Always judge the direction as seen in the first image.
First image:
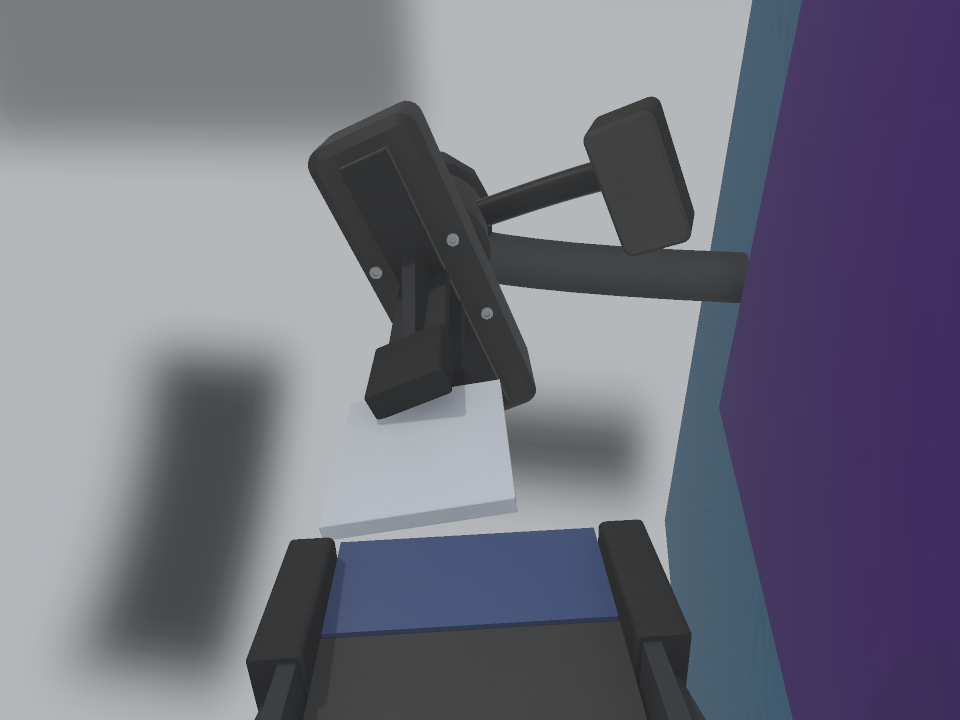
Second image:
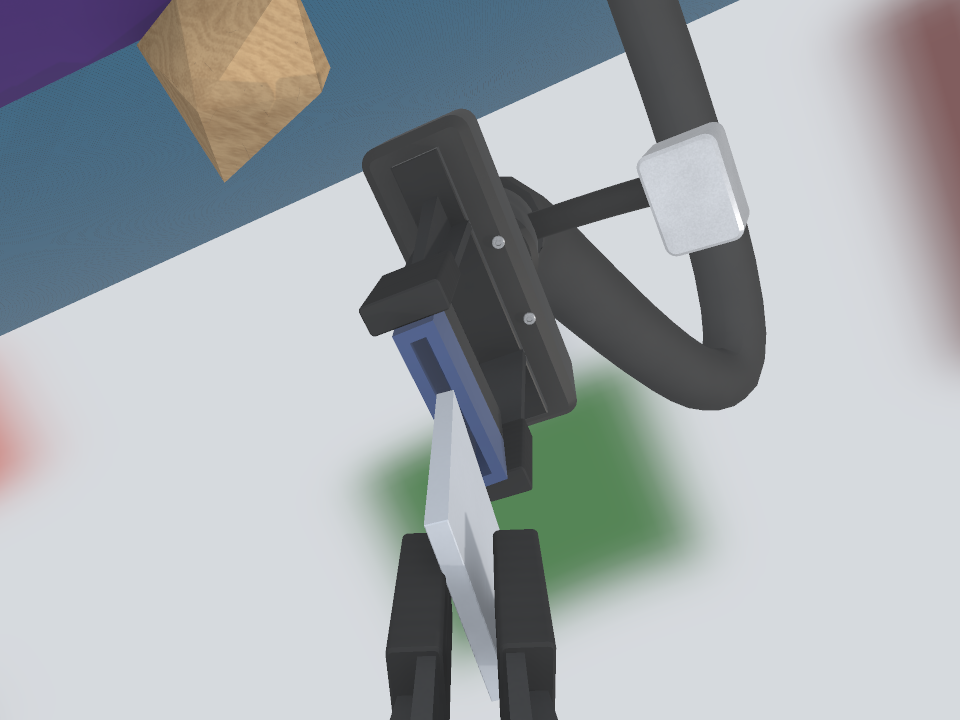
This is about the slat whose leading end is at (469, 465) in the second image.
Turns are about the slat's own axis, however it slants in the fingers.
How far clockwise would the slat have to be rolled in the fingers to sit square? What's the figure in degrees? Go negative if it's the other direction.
-14

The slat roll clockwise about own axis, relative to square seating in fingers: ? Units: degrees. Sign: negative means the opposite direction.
14
